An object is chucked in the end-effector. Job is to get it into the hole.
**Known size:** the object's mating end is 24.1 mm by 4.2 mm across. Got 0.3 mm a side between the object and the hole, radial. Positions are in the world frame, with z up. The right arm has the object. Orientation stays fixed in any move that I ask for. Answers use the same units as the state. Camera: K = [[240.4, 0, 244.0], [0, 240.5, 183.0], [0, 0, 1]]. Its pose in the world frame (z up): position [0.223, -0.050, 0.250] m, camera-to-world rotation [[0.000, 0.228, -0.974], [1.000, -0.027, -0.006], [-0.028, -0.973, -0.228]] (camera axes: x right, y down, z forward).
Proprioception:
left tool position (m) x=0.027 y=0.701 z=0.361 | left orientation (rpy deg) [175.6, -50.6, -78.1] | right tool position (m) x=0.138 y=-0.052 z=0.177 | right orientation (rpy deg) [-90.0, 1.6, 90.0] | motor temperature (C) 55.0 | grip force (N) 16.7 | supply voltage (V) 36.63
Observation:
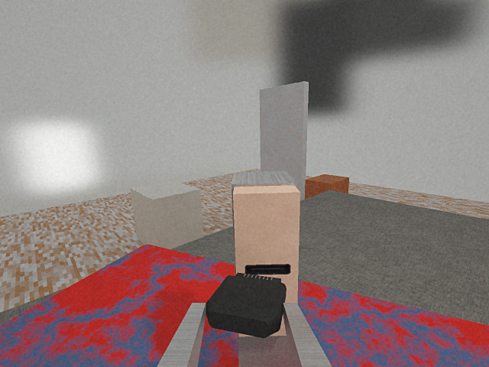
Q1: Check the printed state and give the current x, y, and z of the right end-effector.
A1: x=0.138 y=-0.052 z=0.177
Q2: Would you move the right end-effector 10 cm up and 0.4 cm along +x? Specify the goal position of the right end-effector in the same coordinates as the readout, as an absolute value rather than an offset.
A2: x=0.142 y=-0.052 z=0.277
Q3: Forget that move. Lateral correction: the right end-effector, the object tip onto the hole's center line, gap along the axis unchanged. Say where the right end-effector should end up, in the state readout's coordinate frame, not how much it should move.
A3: x=0.138 y=-0.046 z=0.176
